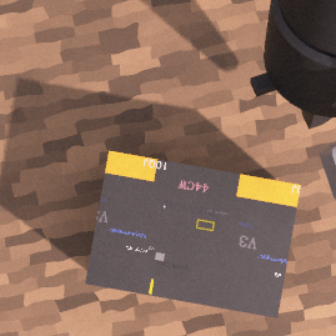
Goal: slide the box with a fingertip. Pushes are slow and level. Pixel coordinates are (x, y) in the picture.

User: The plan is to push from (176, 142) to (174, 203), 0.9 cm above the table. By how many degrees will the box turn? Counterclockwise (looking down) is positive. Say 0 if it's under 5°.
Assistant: 10

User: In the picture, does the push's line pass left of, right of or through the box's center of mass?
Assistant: Left of it

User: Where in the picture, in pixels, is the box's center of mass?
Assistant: (190, 231)

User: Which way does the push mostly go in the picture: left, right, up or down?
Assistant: down
